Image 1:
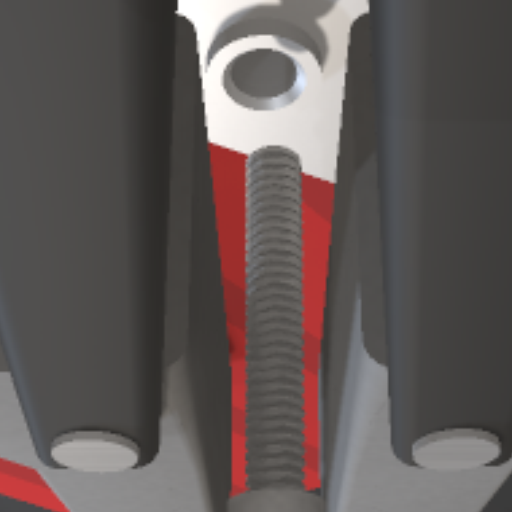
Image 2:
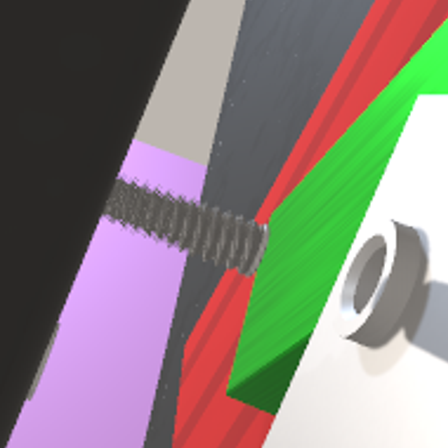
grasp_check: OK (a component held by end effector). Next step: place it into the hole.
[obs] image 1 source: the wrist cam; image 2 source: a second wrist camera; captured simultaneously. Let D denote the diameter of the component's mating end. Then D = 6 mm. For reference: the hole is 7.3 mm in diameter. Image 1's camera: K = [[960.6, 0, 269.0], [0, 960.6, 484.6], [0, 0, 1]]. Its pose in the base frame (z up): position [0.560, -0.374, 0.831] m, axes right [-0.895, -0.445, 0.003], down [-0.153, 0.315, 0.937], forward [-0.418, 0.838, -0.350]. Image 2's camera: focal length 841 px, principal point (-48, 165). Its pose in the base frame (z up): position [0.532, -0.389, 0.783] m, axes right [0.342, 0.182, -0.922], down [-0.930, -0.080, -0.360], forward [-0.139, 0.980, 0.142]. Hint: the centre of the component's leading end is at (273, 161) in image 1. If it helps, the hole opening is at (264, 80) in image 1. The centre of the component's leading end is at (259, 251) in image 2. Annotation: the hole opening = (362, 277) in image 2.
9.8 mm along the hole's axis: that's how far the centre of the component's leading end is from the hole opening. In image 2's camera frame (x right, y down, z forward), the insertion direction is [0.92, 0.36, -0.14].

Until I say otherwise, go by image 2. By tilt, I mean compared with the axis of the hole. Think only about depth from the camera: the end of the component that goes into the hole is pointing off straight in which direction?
Toward the camera
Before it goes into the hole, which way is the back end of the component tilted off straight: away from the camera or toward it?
The back end is tilted 3° away from the camera.
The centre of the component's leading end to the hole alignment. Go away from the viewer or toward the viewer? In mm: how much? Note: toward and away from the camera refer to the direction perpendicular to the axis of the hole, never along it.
Toward, 1 mm
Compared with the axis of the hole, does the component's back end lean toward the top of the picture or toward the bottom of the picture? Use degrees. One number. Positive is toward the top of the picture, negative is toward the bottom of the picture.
-1
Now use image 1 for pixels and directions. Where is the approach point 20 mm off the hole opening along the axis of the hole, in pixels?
(264, 236)
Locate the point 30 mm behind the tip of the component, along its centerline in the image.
(275, 424)
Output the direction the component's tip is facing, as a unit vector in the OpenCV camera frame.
[0.00, -0.95, 0.31]
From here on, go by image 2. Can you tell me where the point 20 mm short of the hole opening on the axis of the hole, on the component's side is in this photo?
(169, 203)
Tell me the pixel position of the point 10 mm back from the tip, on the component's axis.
(164, 217)
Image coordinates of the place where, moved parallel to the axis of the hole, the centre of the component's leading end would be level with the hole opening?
(355, 288)
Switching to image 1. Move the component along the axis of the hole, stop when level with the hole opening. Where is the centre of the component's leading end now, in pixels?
(273, 88)
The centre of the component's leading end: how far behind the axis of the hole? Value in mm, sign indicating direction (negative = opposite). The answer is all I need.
1
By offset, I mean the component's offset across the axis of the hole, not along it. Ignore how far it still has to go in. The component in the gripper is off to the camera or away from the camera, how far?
Away from the camera, 1 mm.
